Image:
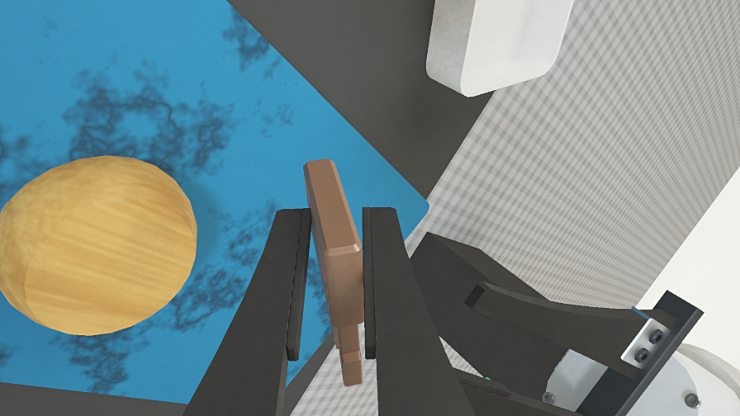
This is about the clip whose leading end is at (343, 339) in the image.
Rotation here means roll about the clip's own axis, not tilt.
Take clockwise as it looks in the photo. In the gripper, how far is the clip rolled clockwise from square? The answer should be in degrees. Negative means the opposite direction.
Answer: -10.9
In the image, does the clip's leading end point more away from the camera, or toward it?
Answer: away
